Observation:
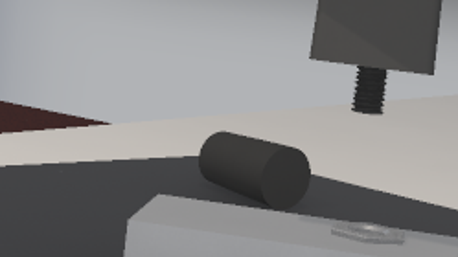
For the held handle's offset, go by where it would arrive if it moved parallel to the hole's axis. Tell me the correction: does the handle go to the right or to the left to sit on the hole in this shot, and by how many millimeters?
To the right, 4.2 millimeters
